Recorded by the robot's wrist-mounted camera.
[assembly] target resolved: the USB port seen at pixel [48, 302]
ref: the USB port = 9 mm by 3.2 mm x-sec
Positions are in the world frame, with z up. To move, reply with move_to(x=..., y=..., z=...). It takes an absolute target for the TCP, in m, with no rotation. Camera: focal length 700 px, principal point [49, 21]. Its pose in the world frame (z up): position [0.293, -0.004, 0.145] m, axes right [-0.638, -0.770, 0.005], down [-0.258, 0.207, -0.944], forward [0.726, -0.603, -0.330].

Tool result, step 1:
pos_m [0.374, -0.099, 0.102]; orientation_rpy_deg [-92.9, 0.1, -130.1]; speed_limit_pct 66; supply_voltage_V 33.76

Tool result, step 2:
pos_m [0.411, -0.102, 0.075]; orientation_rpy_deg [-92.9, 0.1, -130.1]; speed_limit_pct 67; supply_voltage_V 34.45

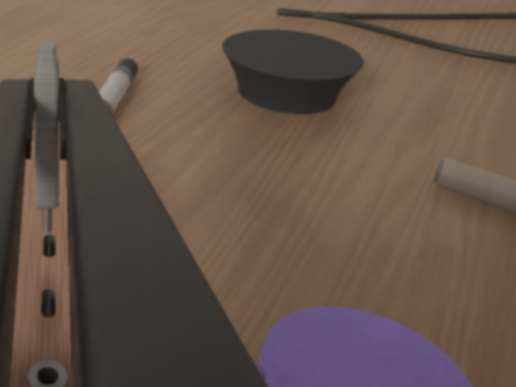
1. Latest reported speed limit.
67%
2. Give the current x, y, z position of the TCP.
[0.411, -0.102, 0.075]
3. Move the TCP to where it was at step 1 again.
move_to(x=0.374, y=-0.099, z=0.102)
